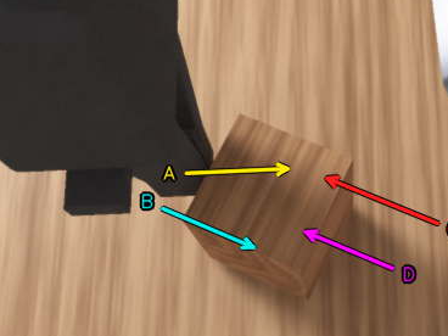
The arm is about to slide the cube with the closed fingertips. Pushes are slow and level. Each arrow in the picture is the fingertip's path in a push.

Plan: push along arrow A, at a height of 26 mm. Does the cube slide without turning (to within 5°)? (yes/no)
no

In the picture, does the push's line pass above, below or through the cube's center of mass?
Above it

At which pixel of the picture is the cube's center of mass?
(276, 212)

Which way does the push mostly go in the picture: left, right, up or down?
right
